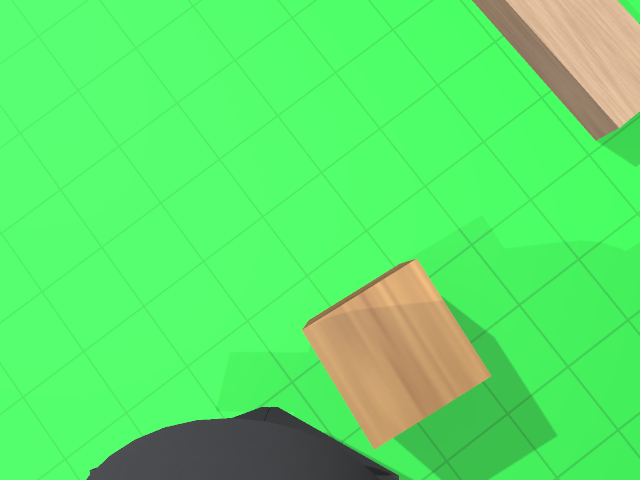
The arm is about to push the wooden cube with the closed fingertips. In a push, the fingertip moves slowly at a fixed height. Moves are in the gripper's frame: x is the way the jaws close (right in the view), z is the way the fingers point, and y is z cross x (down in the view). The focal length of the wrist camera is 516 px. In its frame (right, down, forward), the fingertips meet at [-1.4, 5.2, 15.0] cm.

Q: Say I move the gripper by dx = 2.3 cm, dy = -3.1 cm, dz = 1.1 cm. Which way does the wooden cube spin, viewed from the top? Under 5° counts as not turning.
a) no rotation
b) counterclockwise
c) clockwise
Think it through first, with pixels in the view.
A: The push goes from [270, 420] to [351, 307].
In the view, it goes mostly up.
The center of mass is at [388, 344].
The push's line passes left of the center of mass.
Pushing up, left of the center of mass, turns it clockwise.
Answer: c
